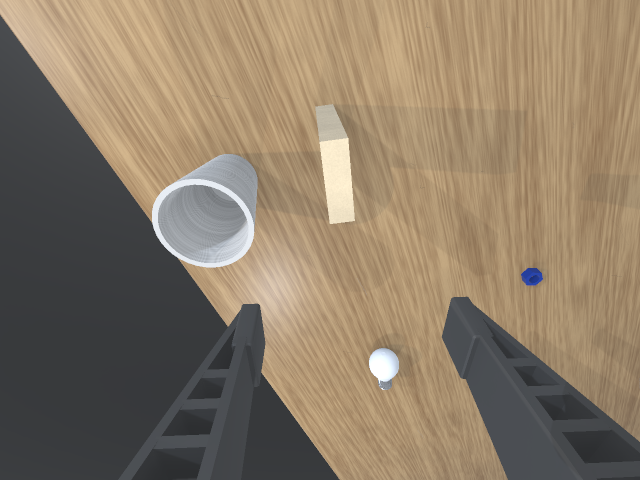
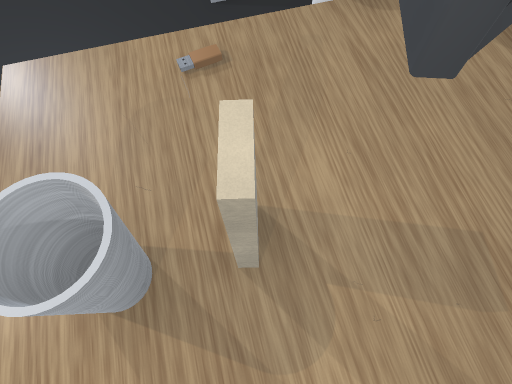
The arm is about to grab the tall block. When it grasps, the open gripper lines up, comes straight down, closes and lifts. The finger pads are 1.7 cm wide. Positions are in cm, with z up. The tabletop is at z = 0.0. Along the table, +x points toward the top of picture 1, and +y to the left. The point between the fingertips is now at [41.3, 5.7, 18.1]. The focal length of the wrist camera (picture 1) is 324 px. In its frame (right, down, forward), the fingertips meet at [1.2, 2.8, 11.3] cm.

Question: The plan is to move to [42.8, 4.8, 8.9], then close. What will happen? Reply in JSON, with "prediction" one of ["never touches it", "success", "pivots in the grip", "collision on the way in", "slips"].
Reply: {"prediction": "success"}
